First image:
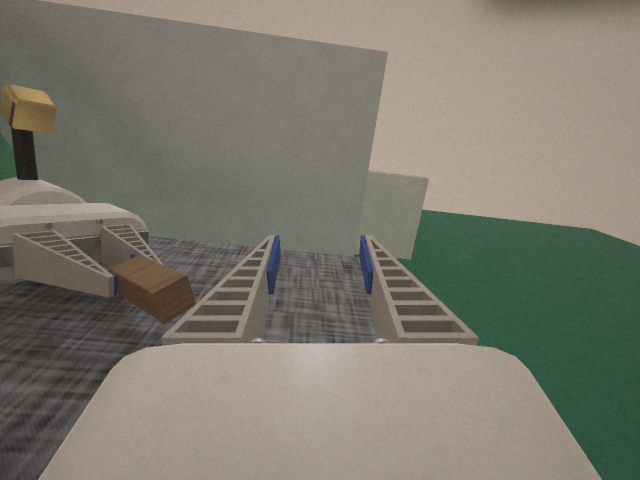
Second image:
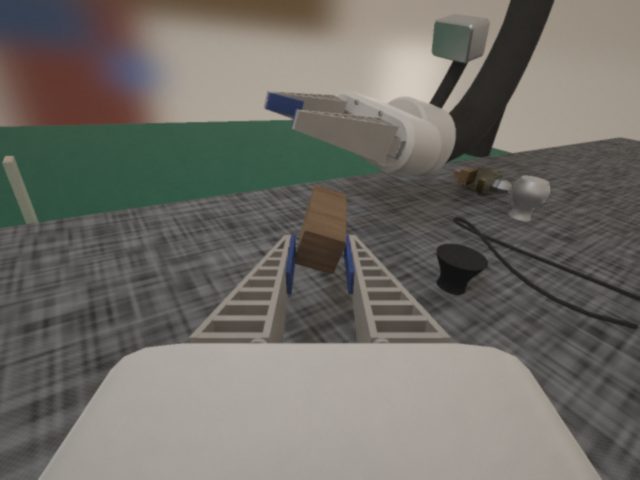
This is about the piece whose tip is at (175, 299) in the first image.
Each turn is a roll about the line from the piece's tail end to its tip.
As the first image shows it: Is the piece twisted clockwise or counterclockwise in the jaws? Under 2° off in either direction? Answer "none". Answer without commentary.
Counterclockwise

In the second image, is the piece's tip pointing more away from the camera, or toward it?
Away

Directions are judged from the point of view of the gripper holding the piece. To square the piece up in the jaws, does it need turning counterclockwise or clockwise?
Counterclockwise

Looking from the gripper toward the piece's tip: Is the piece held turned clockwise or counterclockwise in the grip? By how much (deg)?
Clockwise, 17°
